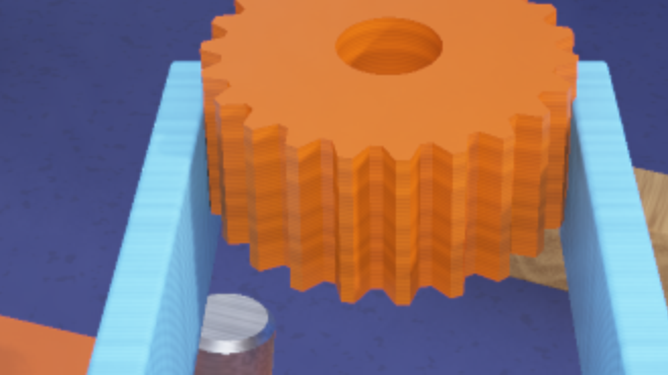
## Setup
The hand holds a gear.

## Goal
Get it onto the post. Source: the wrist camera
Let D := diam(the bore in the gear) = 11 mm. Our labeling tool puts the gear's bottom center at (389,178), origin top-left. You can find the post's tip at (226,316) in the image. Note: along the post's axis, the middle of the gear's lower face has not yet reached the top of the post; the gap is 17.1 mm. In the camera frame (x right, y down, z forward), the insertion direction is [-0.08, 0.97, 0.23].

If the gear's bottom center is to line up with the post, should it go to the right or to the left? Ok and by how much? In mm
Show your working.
Bottom at (389,178), post at (226,316)
Gap along the axis ≈ 17.1 mm
Pushed straight on, it lands at (377,320)
Its miss has a component of 150.5 px to the right
Scale that way ≈ 9.18 px/mm
Offset = 150.5 / 9.18 = 16.4 mm
Final answer: Left, 16.4 mm
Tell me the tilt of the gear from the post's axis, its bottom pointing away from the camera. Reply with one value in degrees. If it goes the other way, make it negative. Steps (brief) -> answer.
Bottom at (389,178)
10 mm back along its center line: (389,99)
If it were straight, that would be at (397,91)
The difference has a component of 6.8 px nearer to the camera
At about 4.0 px/mm, that's 6.8 / 4.0 = 1.7 mm
Its back end leans asin(1.7 / 10) = 10° that way, so its bottom points further from the camera
Final answer: 10
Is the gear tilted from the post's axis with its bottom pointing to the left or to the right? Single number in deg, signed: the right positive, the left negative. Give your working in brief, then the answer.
Bottom at (389,178)
10 mm back along its center line: (389,99)
If it were straight, that would be at (397,91)
The difference has a component of 8.0 px to the left
At about 9.54 px/mm, that's 8.0 / 9.54 = 0.8 mm
Its back end leans asin(0.8 / 10) = 5° that way, so its bottom points to the right
Final answer: 5
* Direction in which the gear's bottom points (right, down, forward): [0.00, 0.92, 0.39]
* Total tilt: 11°
